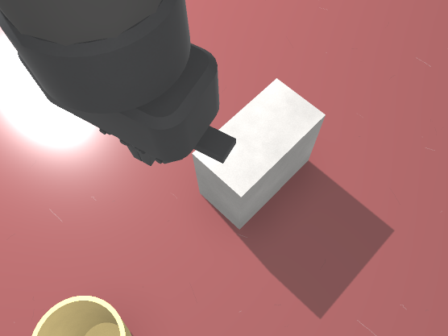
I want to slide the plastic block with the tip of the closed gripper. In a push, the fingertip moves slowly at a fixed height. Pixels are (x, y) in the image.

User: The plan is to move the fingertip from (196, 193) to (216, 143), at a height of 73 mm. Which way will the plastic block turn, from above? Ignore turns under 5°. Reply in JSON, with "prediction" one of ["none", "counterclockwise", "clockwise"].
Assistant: {"prediction": "clockwise"}
